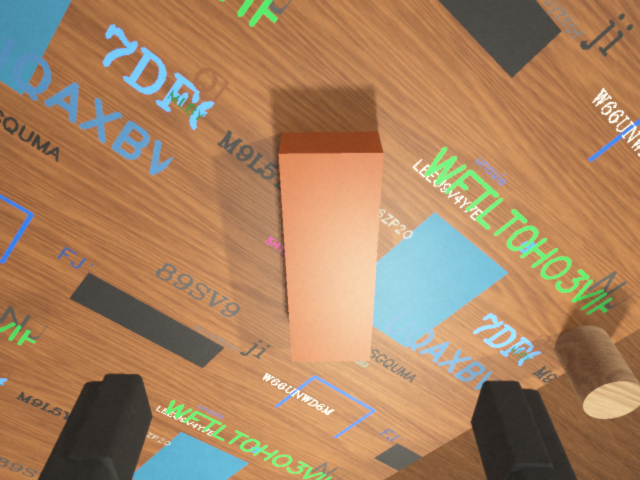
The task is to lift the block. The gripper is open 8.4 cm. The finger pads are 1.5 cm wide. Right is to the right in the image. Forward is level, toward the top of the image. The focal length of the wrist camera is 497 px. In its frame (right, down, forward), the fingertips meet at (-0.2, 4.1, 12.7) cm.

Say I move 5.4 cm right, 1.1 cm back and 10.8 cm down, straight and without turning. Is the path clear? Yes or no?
No

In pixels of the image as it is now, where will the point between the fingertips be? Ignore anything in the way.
(438, 215)
